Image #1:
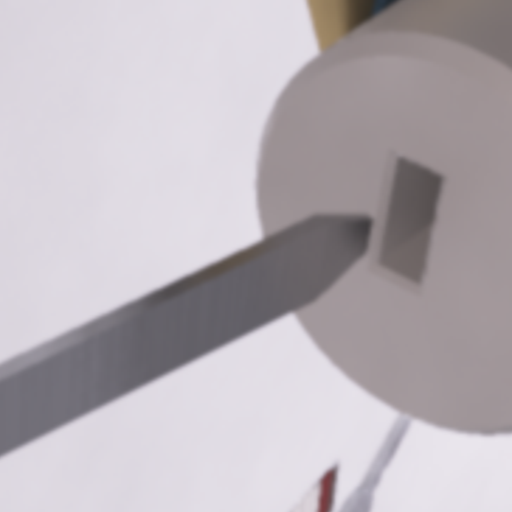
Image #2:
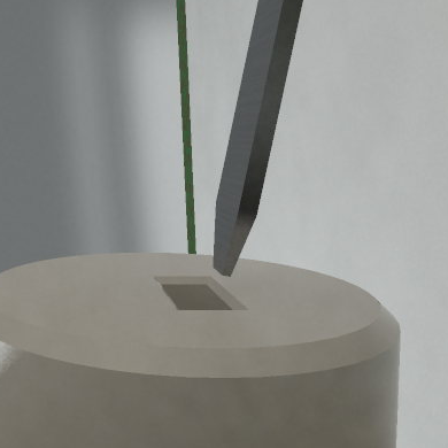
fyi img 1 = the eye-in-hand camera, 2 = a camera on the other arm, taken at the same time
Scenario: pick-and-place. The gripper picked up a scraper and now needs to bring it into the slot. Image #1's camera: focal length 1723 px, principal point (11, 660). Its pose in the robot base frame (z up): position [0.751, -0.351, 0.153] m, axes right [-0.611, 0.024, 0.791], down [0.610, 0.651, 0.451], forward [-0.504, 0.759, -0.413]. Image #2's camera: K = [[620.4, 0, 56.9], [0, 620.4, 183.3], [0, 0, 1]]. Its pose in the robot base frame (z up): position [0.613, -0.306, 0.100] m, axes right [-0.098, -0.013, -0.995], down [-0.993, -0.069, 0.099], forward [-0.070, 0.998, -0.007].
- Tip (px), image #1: (367, 233)
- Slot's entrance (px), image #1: (405, 225)
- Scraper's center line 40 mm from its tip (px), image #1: (94, 365)
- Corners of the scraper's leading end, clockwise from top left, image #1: (367, 214), (373, 218), (367, 252), (360, 247)
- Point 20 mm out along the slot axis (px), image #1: (298, 306)
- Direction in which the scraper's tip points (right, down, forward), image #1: [0.81, -0.45, 0.38]
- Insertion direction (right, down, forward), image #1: [0.69, -0.56, 0.46]
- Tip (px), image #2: (221, 271)
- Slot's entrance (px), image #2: (195, 291)
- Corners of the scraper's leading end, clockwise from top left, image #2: (212, 267), (221, 268), (230, 276), (221, 275)
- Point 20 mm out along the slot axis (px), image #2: (198, 125)
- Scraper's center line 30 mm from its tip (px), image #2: (272, 29)
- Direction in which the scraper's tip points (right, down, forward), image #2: [-0.18, 0.98, 0.08]
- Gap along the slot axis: 2.0 mm
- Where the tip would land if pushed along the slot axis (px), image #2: (221, 287)
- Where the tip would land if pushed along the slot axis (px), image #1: (377, 225)
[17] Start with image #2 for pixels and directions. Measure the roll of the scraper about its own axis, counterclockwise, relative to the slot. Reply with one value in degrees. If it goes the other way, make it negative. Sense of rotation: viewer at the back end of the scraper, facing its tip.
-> -1
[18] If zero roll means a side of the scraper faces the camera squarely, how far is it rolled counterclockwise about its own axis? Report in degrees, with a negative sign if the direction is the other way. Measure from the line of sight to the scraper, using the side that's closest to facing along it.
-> 15
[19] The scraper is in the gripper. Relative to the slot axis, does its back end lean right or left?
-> Right
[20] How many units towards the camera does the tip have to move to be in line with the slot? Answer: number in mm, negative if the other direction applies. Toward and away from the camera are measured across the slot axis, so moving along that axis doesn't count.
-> 2.6
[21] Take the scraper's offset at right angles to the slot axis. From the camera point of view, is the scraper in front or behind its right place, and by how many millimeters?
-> Behind, 2.6 mm
